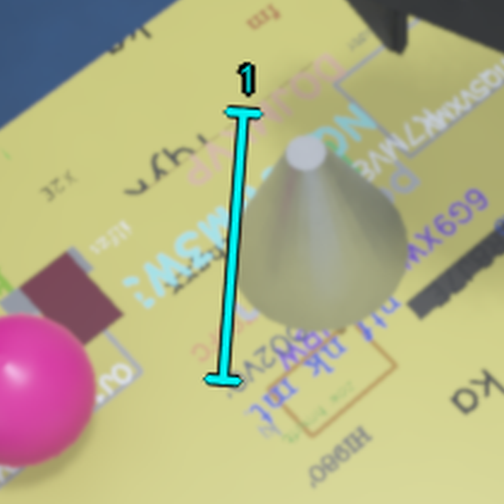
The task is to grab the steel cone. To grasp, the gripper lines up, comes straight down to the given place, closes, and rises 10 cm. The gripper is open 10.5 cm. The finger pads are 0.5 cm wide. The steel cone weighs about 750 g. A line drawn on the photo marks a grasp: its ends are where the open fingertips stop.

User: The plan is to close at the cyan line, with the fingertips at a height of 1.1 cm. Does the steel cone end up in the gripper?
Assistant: No.
